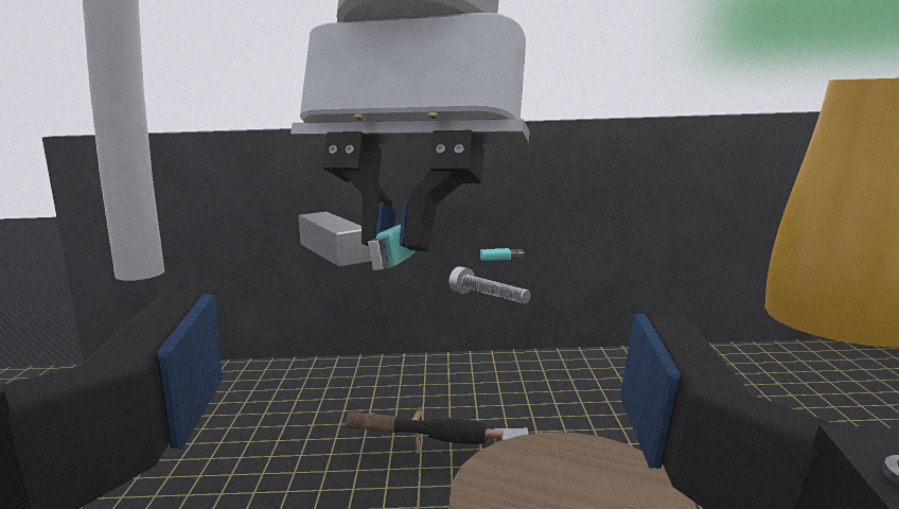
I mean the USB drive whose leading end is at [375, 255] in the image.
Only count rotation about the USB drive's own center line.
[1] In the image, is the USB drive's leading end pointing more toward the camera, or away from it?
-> toward
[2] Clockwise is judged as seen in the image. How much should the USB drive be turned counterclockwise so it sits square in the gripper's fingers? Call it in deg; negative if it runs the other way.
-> -9
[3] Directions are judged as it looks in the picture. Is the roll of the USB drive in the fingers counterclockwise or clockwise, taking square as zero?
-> counterclockwise
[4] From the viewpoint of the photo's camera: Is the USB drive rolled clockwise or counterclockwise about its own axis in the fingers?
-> counterclockwise
